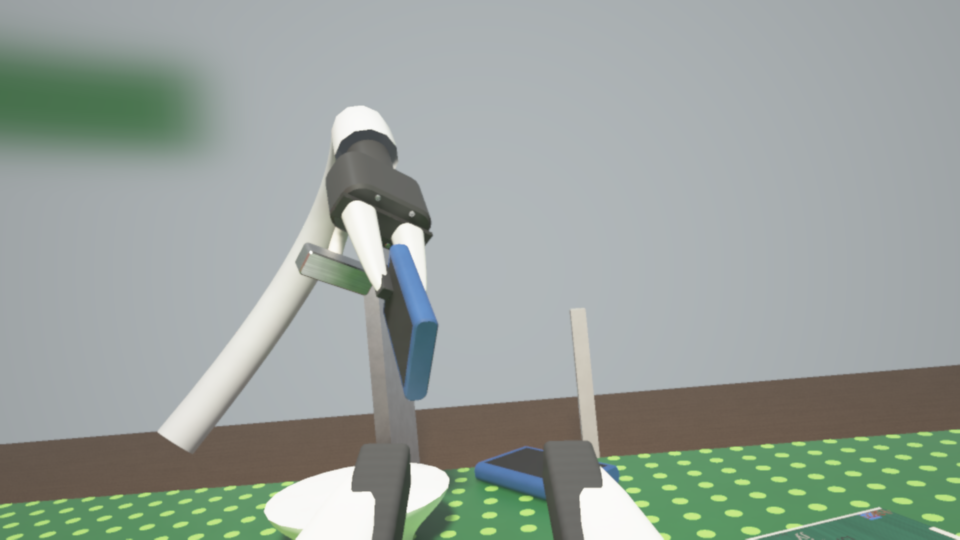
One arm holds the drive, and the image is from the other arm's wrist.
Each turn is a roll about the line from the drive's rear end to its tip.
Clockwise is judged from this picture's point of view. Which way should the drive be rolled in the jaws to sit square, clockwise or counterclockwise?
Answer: Clockwise
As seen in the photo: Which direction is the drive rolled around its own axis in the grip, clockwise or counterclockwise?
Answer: Counterclockwise
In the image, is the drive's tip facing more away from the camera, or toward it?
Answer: Toward
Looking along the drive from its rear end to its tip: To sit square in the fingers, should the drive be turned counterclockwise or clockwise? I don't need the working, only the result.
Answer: Counterclockwise
